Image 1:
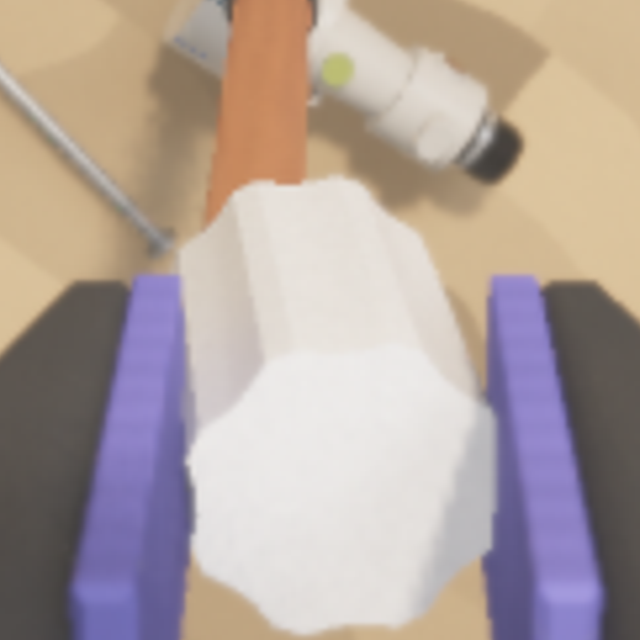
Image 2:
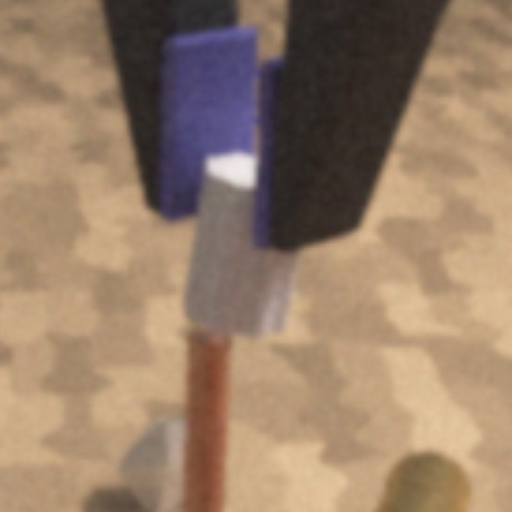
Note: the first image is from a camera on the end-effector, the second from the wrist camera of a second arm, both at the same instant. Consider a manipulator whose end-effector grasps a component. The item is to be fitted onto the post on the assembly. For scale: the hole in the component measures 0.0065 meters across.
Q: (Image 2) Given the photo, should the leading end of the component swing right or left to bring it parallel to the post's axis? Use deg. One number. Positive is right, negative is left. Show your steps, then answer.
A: Leading end at [233, 317]
10 mm back along its center line: [246, 249]
If it were straight, that would be at [236, 247]
The difference has a component of 9.9 px right
At about 7.39 px/mm, that's 9.9 / 7.39 = 1.3 mm
Its tail end leans asin(1.3 / 10) = 7° that way, so its leading end points left
Final answer: 7
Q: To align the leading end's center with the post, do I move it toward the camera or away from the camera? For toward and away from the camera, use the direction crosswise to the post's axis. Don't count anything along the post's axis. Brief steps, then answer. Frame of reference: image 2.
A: Image 2: leading end at [233, 317], post at [209, 330]
Image 1: leading end at [300, 298], post at [247, 302]
Let g be the gap along the axis, d the offset away from image 2's camera, and s the offset to the right in image 2
s ≈ 3.3 mm
In image 2 it looks 1.9 mm out along the axis: 0.94 g + 0.33 d = 1.9
In image 1 it looks -0.5 mm out along the axis: 0.48 g - 0.58 d - 0.65 s = -0.5
Solving: g = 2.3 mm, d = -0.9 mm
Final answer: away
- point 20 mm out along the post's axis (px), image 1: [229, 509]
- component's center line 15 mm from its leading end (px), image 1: [332, 429]
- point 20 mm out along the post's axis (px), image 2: [213, 189]
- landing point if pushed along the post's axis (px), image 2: [233, 333]
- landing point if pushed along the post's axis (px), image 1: [300, 277]
